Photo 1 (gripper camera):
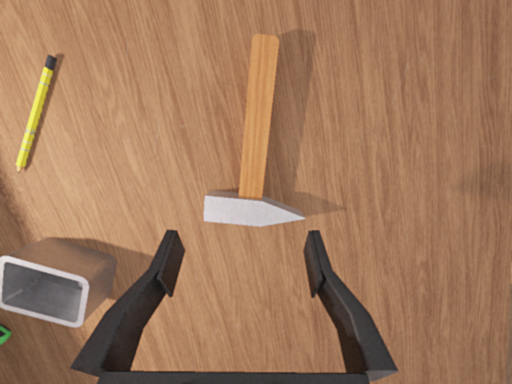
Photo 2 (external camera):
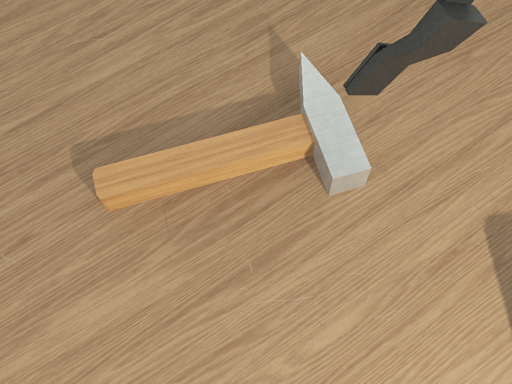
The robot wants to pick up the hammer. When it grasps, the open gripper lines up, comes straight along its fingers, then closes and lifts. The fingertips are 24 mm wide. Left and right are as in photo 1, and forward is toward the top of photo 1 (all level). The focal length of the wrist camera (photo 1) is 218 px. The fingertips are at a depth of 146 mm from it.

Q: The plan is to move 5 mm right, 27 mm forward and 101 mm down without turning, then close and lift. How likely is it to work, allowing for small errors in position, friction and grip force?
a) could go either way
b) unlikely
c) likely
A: a

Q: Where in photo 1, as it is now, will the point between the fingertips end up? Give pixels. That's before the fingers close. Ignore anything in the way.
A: (254, 177)

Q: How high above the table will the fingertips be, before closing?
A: 27 mm
